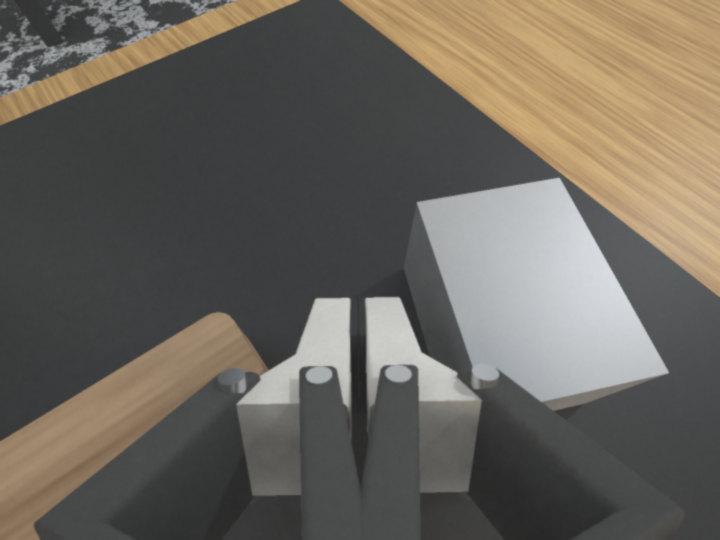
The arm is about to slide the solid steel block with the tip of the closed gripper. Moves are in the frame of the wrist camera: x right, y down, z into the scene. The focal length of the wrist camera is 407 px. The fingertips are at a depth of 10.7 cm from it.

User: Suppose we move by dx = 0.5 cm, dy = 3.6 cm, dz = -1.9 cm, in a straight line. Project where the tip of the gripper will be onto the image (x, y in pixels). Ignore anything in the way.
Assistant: [378, 517]

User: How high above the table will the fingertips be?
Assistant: 1.9 cm

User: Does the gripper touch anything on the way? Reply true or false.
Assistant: false
